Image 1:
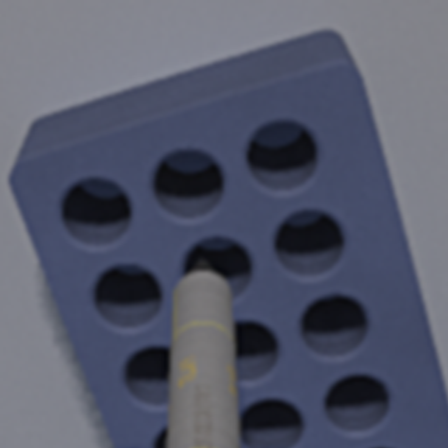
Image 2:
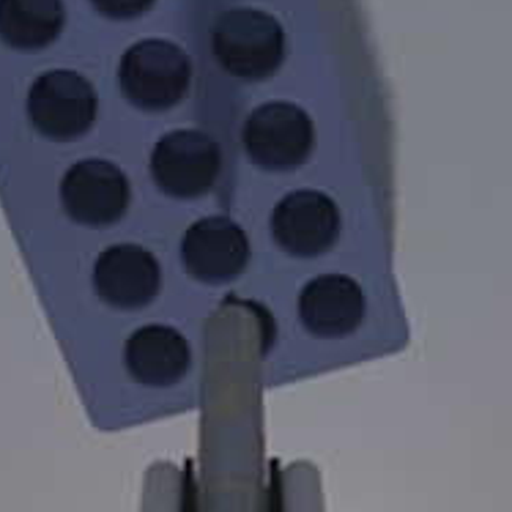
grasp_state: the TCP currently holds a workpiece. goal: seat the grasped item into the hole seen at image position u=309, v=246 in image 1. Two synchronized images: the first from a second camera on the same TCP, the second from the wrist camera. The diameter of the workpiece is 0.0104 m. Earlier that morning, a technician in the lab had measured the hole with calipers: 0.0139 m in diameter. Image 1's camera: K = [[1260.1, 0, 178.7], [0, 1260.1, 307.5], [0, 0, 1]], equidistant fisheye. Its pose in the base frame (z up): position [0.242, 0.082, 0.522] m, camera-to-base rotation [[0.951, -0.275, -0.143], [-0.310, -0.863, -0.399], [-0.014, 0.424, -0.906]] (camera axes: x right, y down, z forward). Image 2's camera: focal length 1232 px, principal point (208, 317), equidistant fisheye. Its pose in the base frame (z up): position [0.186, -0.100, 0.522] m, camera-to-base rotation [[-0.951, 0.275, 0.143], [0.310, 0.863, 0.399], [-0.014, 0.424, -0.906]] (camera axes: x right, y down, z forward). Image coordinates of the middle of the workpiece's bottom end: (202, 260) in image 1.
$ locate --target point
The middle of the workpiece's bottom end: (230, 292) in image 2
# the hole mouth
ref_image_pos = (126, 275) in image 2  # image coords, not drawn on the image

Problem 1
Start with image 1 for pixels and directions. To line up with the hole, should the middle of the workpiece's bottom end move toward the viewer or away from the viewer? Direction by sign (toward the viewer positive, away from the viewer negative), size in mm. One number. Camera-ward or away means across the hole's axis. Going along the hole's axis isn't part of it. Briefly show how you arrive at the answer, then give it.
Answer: Image 1: leading end at (202, 260), hole at (309, 246)
Image 2: leading end at (230, 292), hole at (126, 275)
Let g be the gap along the axis, d the offset away from image 1's camera, and s the offset to the right in image 1
s ≈ -21.0 mm
In image 1 it looks -1.5 mm out along the axis: 0.39 g + 0.92 d + 0.1 s = -1.5
In image 2 it looks -0.6 mm out along the axis: 0.4 g - 0.87 d + 0.29 s = -0.6
Solving: g = 7.9 mm, d = -2.7 mm
Answer: -2.7
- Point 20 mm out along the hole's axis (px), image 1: (318, 287)
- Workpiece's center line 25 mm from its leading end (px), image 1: (202, 317)
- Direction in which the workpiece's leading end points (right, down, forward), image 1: [0.01, -0.42, 0.91]
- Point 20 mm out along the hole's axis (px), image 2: (118, 317)
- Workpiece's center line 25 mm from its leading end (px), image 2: (231, 349)
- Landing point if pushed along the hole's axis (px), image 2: (230, 276)
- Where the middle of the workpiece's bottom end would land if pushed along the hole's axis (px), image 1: (202, 244)
